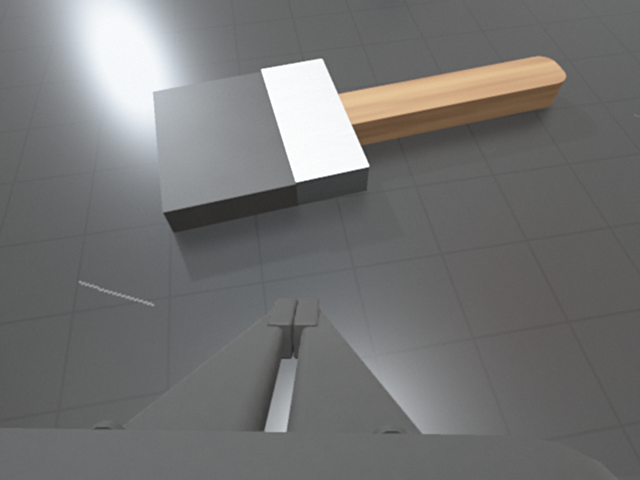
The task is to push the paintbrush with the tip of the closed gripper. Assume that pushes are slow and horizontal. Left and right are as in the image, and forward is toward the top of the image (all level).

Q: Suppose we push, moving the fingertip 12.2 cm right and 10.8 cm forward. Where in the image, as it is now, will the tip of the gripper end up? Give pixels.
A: (590, 76)

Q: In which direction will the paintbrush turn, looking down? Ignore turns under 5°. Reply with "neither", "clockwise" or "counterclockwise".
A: neither
